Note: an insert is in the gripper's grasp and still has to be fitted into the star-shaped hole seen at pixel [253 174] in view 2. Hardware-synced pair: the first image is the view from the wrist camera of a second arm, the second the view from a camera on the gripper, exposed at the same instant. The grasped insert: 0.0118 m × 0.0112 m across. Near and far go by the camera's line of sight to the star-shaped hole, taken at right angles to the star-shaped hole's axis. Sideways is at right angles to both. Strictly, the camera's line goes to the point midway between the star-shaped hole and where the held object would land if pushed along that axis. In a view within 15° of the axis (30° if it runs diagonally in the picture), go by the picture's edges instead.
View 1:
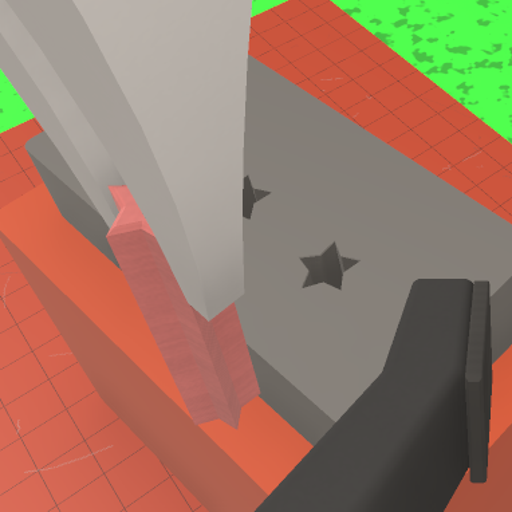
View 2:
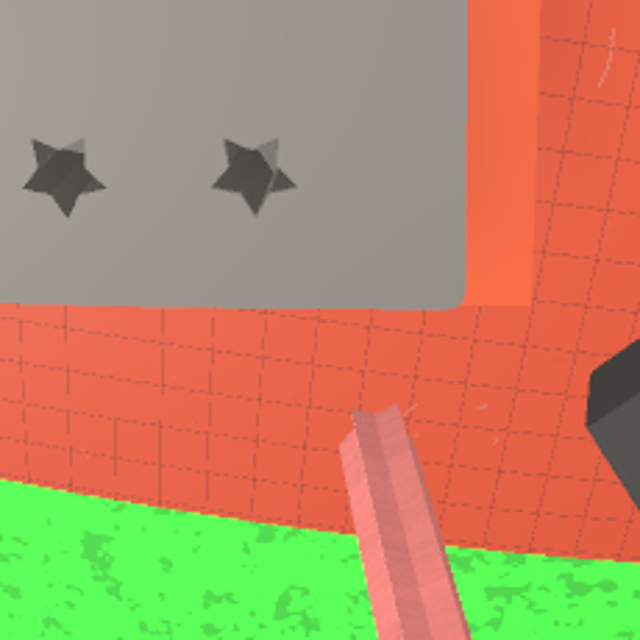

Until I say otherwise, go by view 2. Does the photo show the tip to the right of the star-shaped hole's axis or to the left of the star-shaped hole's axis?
right
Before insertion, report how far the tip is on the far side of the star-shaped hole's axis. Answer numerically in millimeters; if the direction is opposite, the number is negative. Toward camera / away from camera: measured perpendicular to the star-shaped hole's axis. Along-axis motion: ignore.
31.4
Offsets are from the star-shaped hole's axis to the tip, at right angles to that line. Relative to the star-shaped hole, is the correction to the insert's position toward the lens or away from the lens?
Toward the lens
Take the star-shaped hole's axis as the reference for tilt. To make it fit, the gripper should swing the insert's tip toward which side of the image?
Right
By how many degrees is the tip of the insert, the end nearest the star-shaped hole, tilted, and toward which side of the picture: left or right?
11° to the left
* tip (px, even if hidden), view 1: [225, 401]
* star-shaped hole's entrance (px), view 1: [327, 266]
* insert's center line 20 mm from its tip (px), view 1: [207, 355]
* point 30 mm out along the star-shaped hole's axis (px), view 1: [303, 174]
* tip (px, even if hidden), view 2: [374, 429]
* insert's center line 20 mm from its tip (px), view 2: [394, 509]
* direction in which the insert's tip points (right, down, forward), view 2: [-0.19, -0.40, 0.90]
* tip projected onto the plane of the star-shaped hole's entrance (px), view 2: [379, 380]
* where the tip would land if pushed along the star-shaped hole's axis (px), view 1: [243, 441]
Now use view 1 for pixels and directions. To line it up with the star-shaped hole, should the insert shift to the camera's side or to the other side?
the other side
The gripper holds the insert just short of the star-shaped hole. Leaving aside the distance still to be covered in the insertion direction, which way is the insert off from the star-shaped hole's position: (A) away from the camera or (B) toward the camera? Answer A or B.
B
